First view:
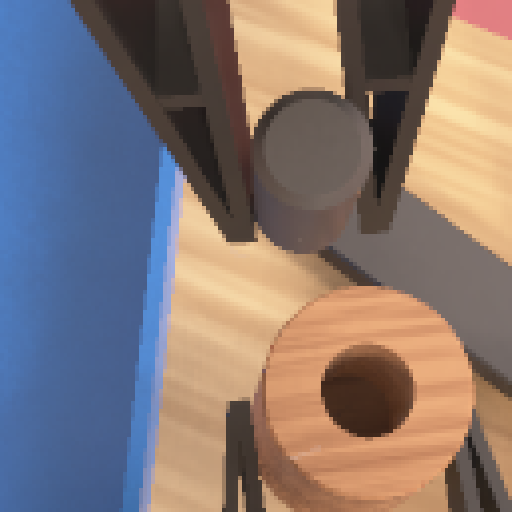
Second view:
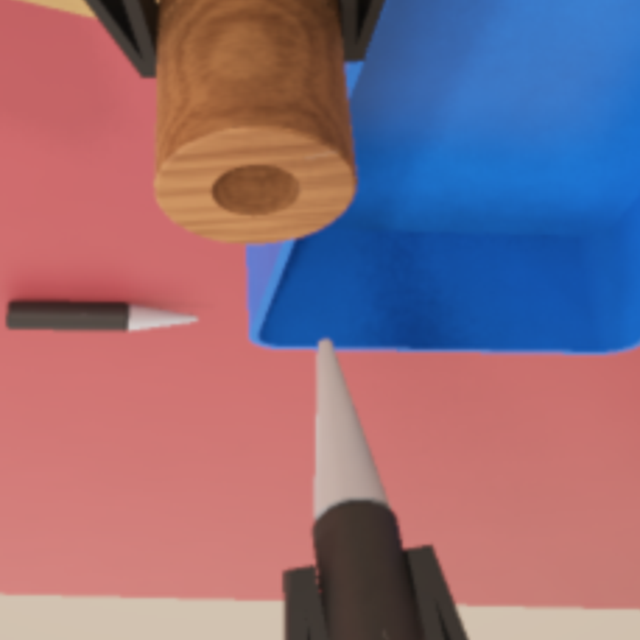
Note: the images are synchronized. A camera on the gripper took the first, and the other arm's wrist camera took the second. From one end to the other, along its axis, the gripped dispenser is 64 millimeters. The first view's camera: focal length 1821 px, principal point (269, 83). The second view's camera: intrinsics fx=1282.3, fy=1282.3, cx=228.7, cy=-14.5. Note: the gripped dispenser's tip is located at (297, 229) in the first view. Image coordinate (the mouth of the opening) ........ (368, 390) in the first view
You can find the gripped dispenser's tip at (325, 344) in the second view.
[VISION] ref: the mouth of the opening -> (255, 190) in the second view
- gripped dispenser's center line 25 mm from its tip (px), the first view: (302, 204)
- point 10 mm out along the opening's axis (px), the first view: (378, 376)
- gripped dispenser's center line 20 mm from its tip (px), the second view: (349, 492)
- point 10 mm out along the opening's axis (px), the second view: (258, 262)
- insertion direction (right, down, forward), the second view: [-0.02, -0.72, 0.69]
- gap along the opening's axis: 0.012 m
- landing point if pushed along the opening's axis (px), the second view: (318, 261)
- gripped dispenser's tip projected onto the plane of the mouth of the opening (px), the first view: (290, 253)
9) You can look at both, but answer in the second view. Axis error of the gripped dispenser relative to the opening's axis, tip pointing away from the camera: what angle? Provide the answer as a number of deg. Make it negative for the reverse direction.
+8
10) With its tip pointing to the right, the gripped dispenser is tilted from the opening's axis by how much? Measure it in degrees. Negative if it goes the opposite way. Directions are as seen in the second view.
-4
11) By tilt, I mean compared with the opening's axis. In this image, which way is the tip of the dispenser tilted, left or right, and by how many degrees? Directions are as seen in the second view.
Left, 4 degrees
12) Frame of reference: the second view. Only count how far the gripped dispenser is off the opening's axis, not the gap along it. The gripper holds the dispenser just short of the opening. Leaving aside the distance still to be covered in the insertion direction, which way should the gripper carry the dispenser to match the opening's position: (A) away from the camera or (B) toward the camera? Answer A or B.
B
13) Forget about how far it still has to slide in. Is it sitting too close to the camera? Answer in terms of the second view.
No
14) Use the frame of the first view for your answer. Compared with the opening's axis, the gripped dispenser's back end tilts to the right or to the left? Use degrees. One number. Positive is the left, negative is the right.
+3
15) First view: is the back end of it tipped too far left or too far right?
left
